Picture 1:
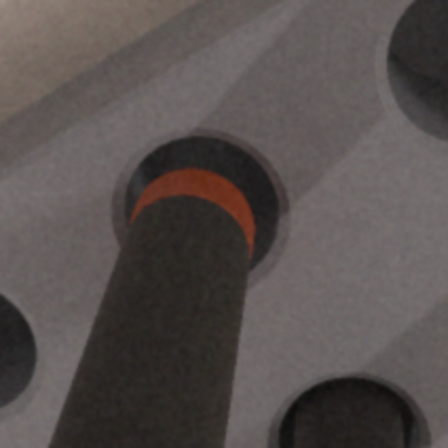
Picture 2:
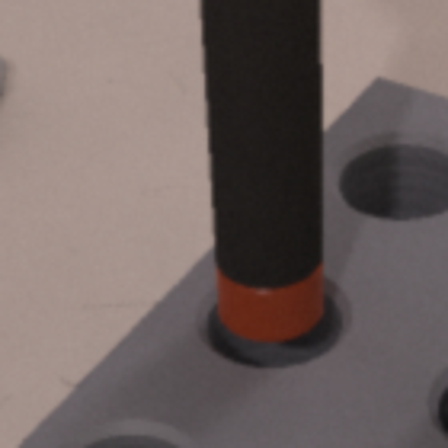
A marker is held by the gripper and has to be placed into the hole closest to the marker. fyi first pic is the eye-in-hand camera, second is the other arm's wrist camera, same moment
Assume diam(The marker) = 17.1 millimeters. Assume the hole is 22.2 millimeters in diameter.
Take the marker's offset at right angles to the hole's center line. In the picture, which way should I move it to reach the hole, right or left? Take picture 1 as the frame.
right
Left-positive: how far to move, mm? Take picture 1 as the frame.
-1 mm
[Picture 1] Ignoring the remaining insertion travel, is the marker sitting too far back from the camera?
Yes.
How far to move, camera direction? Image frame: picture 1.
1 mm toward the camera.
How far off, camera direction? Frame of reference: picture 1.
1 mm too far from the camera.
